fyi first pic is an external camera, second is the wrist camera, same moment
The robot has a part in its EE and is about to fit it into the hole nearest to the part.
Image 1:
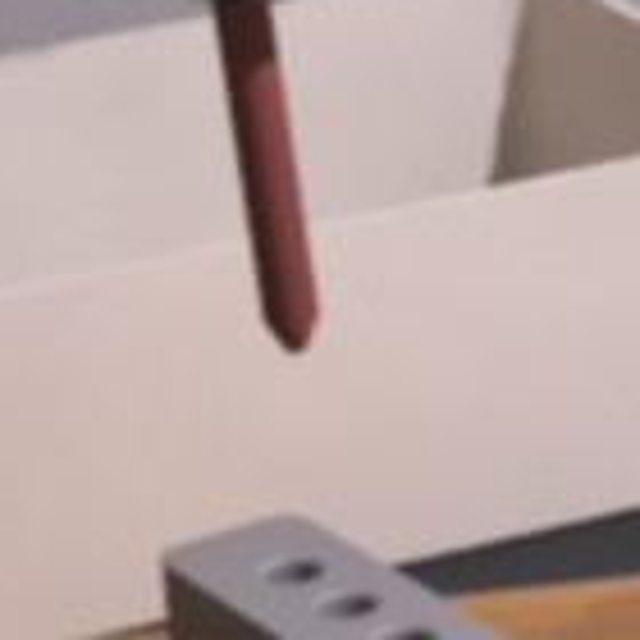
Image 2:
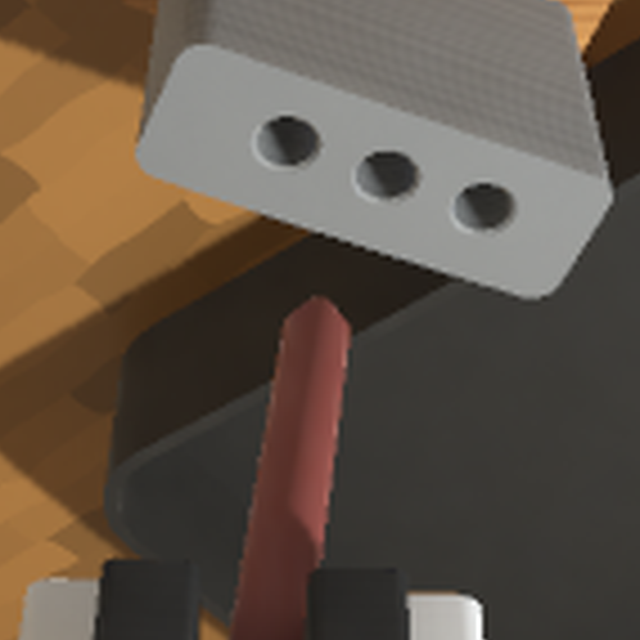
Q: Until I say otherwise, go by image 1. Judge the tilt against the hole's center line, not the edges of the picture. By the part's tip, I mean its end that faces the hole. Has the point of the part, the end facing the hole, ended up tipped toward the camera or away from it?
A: Toward the camera
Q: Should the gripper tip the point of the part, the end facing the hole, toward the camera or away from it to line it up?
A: Away from it
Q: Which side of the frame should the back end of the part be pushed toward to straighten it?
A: Right
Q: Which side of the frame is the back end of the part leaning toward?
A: Left
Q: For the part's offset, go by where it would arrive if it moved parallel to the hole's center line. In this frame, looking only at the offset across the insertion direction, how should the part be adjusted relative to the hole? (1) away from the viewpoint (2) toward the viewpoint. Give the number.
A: 1
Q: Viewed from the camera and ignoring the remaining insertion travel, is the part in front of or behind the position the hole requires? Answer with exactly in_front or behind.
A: in_front
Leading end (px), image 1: (296, 350)
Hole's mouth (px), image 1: (291, 570)
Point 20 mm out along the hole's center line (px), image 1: (277, 415)
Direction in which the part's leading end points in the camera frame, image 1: [0.15, 0.96, 0.23]
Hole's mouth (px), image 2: (286, 144)
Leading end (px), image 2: (320, 305)
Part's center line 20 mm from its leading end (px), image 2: (300, 438)
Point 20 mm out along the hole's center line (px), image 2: (283, 250)
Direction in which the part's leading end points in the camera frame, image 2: [0.09, -0.44, 0.89]
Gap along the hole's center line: 29.0 mm
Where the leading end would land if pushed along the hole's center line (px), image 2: (320, 146)
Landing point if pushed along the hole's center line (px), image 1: (316, 577)
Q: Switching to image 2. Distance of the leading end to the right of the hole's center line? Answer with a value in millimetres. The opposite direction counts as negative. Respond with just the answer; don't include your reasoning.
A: 4.0
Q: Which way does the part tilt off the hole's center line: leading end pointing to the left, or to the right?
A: Right
